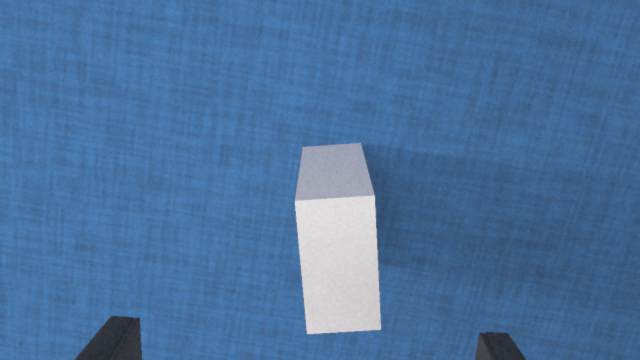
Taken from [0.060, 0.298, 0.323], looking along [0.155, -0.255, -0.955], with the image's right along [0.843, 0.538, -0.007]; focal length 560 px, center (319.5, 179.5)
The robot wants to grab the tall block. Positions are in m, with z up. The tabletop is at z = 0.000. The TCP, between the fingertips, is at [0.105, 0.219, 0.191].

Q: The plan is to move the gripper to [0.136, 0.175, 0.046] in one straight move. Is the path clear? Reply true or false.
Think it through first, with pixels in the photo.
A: Path of the gripper's tip: [308, 351] to [319, 280]
Height above the table: 0.191 m to 0.046 m
Nothing is in the way.
Answer: true
